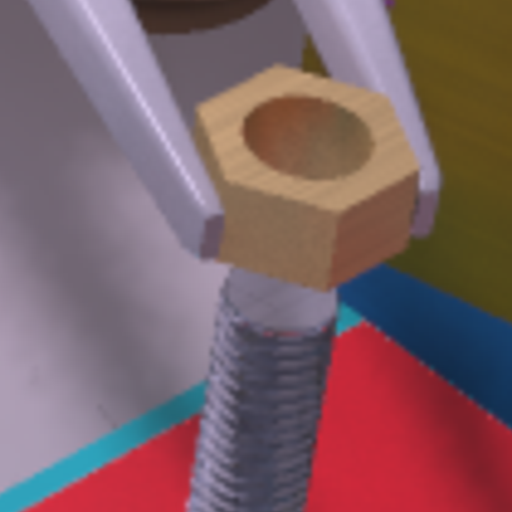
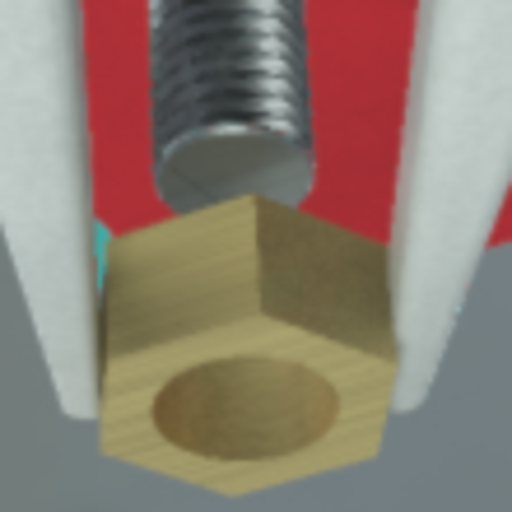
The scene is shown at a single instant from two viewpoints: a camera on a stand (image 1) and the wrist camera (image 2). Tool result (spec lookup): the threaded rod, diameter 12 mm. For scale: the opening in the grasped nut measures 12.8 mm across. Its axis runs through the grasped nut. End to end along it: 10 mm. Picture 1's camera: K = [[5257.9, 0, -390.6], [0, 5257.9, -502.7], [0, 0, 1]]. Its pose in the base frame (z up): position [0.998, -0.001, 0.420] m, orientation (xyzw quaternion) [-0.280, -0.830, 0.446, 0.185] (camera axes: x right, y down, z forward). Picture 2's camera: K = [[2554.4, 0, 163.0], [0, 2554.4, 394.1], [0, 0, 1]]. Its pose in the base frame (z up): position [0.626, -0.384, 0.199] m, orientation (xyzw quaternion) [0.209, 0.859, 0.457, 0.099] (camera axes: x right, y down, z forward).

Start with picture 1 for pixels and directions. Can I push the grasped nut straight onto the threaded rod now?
Yes. It's lined up and straight, so slide it straight on.
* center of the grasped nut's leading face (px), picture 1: (294, 219)
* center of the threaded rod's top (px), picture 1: (281, 293)
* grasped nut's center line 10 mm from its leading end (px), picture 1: (307, 139)
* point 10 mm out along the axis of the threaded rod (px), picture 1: (294, 214)
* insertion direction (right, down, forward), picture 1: [-0.06, 0.84, 0.53]
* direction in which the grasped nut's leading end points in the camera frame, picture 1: [-0.06, 0.84, 0.54]
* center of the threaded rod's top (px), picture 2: (234, 181)
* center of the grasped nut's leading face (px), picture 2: (240, 288)
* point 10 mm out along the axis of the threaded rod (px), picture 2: (239, 293)
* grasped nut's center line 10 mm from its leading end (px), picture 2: (245, 407)
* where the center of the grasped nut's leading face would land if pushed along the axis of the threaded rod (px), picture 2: (235, 182)
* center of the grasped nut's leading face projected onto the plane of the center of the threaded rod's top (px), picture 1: (282, 293)
